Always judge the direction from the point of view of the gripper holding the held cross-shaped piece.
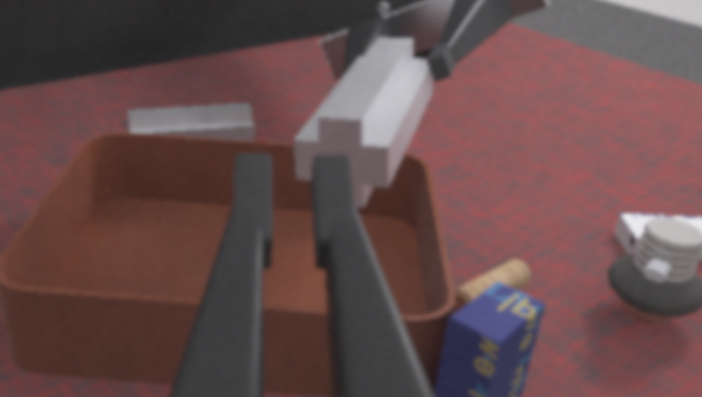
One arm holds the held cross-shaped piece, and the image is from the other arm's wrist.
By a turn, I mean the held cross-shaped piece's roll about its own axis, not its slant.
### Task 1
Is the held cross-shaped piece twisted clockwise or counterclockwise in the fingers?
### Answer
Counterclockwise

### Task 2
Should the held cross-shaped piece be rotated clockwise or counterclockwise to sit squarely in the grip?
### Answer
Clockwise
